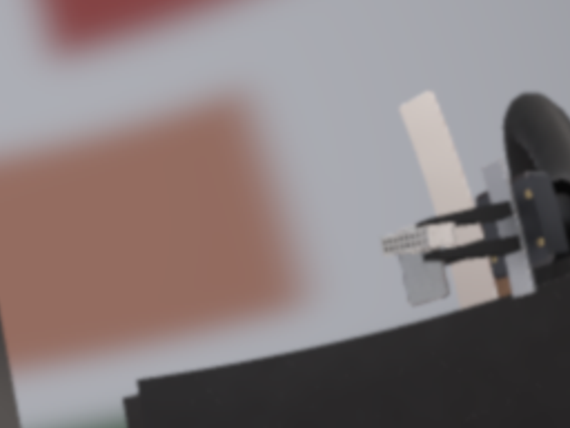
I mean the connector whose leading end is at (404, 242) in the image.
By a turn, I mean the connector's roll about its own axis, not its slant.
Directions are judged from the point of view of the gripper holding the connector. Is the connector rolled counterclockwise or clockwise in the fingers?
counterclockwise

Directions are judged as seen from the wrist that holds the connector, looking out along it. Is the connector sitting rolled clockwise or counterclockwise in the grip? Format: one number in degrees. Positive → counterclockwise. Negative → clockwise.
6.5

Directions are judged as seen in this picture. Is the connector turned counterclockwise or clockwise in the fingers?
clockwise

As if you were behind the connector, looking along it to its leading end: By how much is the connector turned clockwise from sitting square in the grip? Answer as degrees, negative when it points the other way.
-6.5
